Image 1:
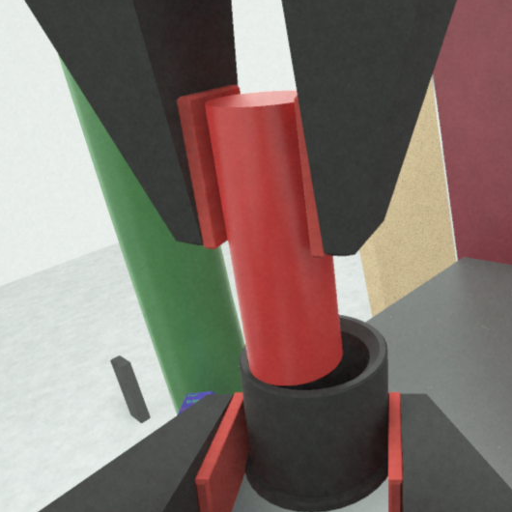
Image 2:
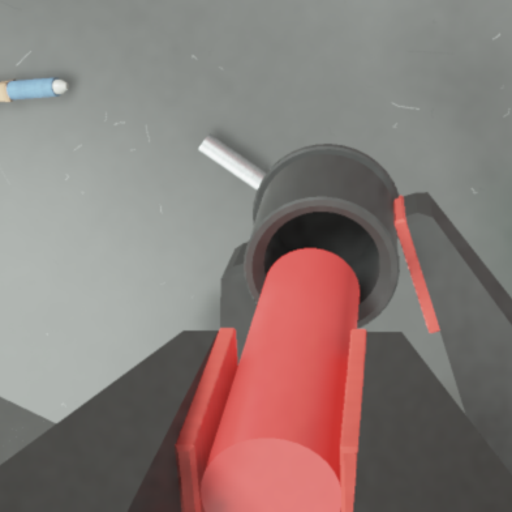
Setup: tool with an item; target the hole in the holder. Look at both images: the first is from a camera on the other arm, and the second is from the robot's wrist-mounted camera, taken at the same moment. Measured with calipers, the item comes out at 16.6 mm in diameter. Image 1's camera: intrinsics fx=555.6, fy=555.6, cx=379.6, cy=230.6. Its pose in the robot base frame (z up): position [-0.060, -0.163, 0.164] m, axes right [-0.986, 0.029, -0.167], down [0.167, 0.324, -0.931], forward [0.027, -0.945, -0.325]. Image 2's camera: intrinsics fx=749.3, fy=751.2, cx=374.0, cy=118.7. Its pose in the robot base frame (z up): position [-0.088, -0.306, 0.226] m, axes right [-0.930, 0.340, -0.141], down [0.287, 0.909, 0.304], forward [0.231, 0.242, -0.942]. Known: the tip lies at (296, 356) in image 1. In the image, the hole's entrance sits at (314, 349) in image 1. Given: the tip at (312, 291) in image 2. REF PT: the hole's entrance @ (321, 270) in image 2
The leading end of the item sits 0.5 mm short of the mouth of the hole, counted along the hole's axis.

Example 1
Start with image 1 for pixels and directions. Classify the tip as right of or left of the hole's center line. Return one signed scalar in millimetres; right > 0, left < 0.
-3.3

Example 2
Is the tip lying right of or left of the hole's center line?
Left

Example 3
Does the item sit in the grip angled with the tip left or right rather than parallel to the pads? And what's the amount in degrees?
0°

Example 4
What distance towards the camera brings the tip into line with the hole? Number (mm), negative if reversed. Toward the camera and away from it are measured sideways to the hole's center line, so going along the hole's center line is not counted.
-2.6

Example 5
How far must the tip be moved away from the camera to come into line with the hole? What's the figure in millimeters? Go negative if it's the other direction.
2.6

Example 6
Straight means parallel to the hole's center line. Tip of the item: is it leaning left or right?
Right.

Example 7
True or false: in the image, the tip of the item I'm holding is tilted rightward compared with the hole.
True
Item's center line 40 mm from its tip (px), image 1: (266, 135)
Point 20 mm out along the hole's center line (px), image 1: (307, 249)
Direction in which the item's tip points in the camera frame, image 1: [0.06, 0.93, 0.36]
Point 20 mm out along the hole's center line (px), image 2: (314, 335)
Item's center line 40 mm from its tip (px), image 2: (278, 461)
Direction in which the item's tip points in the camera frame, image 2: [0.03, -0.31, 0.95]
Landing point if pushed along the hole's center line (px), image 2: (312, 289)
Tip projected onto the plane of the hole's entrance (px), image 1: (296, 359)

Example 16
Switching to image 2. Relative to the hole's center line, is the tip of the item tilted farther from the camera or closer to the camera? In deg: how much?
Closer, 1°

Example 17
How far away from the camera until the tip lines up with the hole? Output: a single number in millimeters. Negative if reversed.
-4.1

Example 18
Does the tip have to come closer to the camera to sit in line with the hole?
Yes
